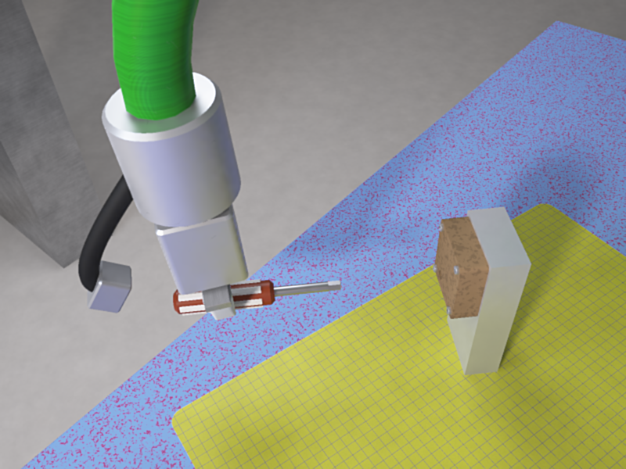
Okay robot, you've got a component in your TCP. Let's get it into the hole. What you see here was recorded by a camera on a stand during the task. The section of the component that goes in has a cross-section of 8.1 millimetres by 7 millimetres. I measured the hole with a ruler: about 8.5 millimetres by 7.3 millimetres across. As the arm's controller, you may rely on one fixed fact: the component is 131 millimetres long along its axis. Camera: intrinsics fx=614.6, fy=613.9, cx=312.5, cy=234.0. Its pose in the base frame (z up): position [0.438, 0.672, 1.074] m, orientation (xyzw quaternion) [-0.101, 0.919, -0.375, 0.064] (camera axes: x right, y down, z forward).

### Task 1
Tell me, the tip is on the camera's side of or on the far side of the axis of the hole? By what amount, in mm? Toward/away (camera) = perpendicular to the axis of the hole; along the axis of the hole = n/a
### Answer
Hard to tell from this view: probably between 11 mm to the camera's side and 3 mm to the far side. I'd look again from closer, or from another side.

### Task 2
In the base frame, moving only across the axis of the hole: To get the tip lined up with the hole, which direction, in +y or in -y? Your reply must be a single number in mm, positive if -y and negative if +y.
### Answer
0

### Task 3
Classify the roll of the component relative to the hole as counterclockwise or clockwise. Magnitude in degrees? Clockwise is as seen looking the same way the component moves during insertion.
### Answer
Can't tell exactly from this view: probably between 14° clockwise and 32° counterclockwise. I'd look again from closer, or from another side.

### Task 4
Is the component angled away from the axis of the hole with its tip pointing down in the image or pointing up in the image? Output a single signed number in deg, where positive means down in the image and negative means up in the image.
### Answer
0

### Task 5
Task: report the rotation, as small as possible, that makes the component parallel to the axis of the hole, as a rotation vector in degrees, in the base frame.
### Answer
[0, 0, 0]

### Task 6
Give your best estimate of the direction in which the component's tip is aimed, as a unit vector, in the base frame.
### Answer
[-0.95, -0.33, 0.00]
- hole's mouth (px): [440, 274]
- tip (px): [340, 285]
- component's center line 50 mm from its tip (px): [277, 291]
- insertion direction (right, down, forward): [0.99, -0.10, 0.04]
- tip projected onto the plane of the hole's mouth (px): [440, 274]
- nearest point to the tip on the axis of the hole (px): [340, 285]
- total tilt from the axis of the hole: 0°
